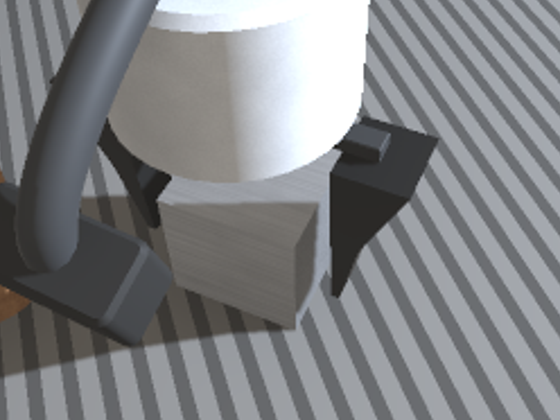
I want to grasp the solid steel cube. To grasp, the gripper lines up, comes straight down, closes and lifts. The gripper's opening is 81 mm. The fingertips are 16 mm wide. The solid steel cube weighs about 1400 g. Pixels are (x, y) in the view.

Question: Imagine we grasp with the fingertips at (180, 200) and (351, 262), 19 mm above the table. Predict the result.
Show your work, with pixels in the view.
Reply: Way in: clear.
The fingers overlap it by 38 mm from their tips.
Width at the pads: 56 mm
Once gripped, the pads press on it head-on.
Weight: about 1400 g
Center of mass: (260, 217), 1 mm horizontally from the middle of where it's gripped
The pads can hold that.
Answer: It's held firmly, and lifts cleanly.
